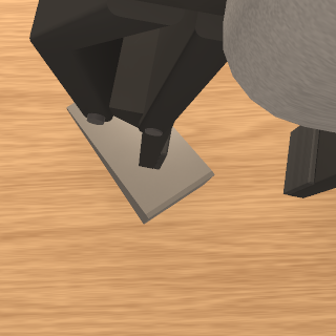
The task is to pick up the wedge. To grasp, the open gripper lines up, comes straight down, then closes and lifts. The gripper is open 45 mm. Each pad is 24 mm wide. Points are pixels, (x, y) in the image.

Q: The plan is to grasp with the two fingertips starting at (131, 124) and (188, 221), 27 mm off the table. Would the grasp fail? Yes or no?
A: Yes
